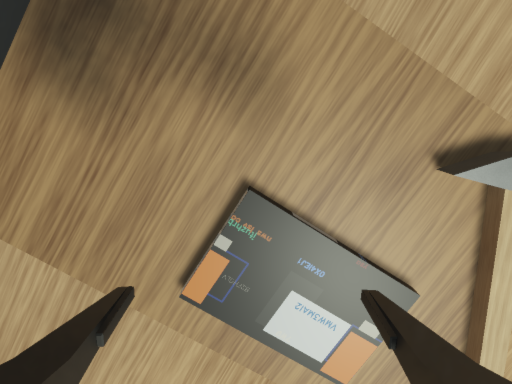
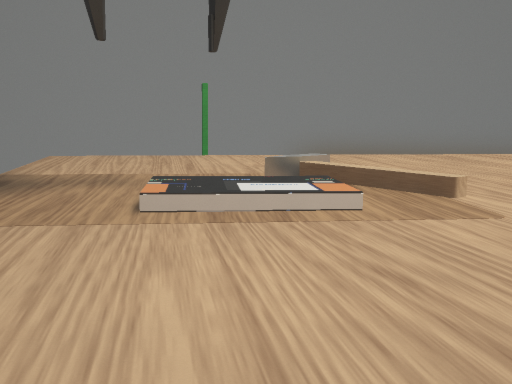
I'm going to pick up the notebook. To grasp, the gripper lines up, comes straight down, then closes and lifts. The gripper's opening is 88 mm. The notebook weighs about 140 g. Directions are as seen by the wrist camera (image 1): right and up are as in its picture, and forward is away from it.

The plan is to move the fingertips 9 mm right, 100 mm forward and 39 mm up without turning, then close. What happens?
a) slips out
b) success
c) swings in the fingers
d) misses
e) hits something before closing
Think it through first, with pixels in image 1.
Open fingertips: (199, 191) and (328, 193)
Their height above the table: 7 mm
Way in: clear.
The fingers overlap it by 5 mm from their tips.
They meet a corner or a slope.
That's too steep for friction to hold.
Answer: a

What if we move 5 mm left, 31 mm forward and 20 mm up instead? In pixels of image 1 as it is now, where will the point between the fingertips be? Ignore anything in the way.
(239, 232)

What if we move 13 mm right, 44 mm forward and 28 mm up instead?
(275, 213)

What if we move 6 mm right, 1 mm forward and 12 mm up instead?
(264, 262)

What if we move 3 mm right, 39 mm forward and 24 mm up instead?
(256, 222)
